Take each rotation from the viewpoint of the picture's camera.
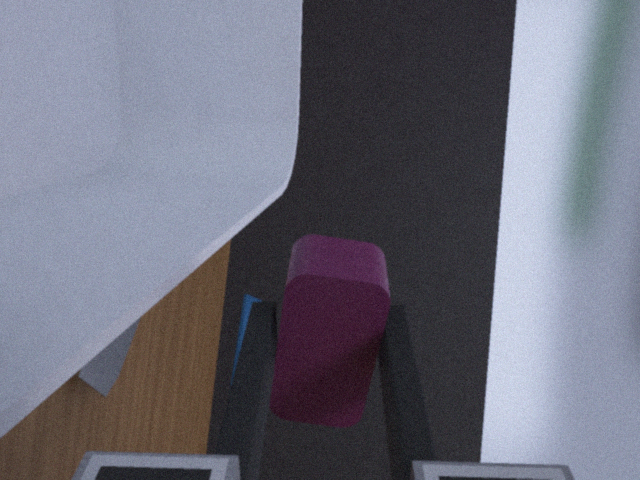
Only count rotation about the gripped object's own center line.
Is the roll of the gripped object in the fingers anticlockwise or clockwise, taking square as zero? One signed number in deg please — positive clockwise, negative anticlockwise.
8
